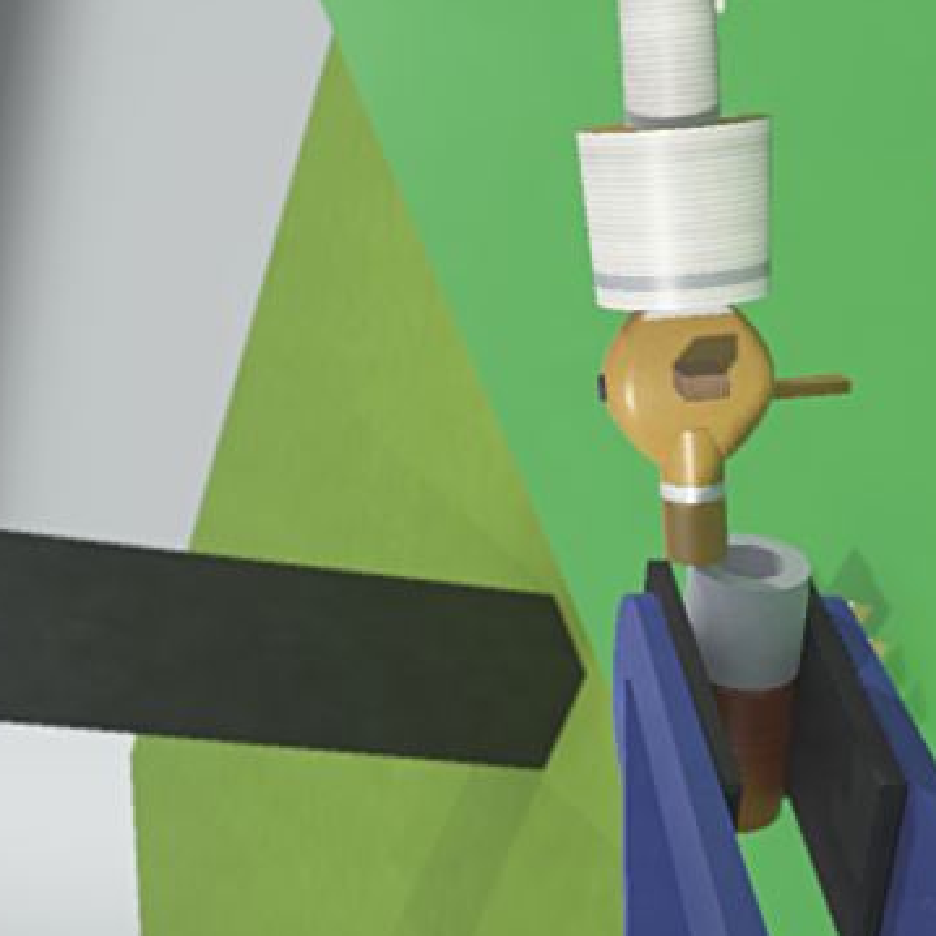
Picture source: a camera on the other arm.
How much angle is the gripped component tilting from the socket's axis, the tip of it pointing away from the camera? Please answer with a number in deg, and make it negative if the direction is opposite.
-8
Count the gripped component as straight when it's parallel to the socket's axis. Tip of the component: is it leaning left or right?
Right.
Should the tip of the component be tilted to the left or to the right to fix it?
The tip should be tilted to the left.
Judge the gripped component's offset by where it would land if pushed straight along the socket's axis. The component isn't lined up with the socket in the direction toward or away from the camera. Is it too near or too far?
Too near
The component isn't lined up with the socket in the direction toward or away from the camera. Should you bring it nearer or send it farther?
Farther
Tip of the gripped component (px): [697, 556]
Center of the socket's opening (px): [749, 561]
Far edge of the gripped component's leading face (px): [699, 545]
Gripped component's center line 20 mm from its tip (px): [684, 316]
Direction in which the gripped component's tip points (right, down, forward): [0.09, 0.98, 0.17]
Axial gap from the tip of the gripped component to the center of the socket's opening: 1.3 mm
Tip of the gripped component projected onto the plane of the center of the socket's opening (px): [695, 570]
